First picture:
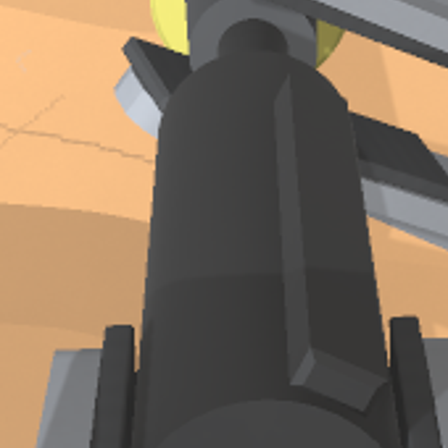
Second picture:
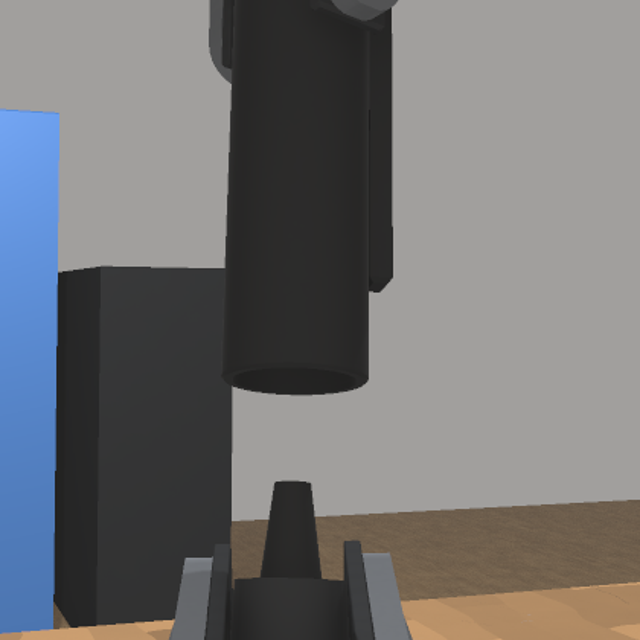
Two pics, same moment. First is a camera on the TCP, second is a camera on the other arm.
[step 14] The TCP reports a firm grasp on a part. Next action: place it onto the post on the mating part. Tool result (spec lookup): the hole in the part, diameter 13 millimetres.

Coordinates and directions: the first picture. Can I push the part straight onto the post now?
Yes. It's lined up and straight, so push it straight on.
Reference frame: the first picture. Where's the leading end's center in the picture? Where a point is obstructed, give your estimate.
(255, 141)
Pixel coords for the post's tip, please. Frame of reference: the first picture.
(254, 92)
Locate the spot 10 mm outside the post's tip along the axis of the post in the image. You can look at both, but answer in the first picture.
(255, 139)
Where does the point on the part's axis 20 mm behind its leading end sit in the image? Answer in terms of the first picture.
(259, 254)
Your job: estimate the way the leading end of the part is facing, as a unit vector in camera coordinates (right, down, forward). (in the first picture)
[-0.01, -0.27, 0.96]
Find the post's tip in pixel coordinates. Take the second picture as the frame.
(292, 483)
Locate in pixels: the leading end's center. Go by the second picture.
(294, 381)
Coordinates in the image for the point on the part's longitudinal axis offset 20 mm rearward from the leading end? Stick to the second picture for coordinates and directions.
(298, 198)
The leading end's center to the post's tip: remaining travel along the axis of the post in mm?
10 mm
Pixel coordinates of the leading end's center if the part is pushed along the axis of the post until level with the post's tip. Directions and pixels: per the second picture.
(292, 483)
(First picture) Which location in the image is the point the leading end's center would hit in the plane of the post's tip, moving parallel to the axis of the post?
(254, 92)
